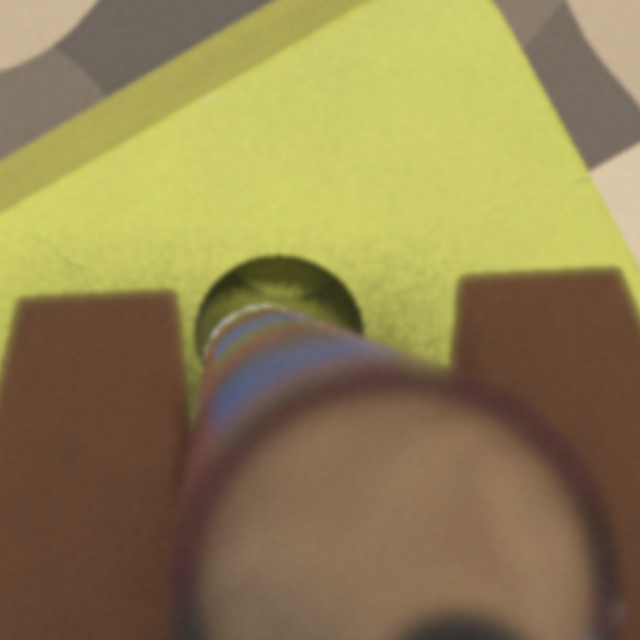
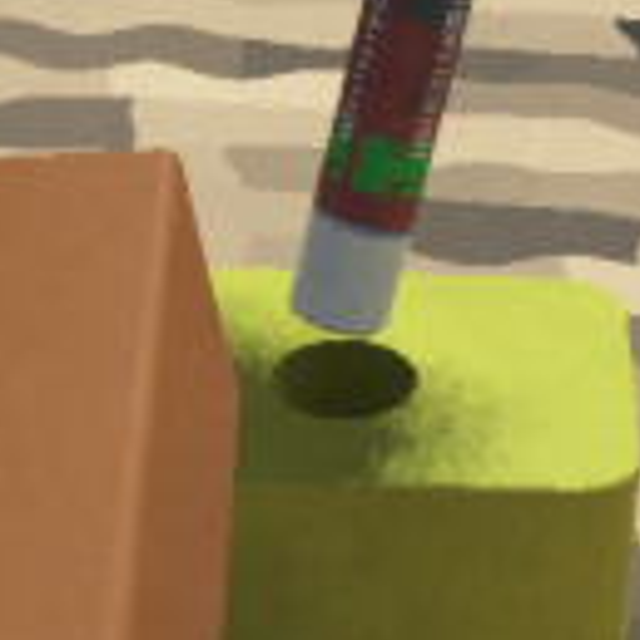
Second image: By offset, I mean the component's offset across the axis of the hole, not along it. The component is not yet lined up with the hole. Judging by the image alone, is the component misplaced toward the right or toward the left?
Toward the left

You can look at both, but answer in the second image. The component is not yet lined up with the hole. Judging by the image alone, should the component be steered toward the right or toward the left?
Toward the right

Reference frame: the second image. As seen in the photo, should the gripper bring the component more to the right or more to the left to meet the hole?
It should bring it more to the right.

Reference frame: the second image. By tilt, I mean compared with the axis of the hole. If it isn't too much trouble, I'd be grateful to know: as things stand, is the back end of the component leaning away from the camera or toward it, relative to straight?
Away

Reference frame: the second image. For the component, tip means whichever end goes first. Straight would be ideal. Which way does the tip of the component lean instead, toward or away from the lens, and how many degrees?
Toward the lens, 14°

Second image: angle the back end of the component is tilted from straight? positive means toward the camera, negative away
-14°

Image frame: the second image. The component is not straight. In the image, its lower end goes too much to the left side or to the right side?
left

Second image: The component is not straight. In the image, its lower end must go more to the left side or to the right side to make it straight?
right

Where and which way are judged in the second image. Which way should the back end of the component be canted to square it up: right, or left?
It should be canted left.
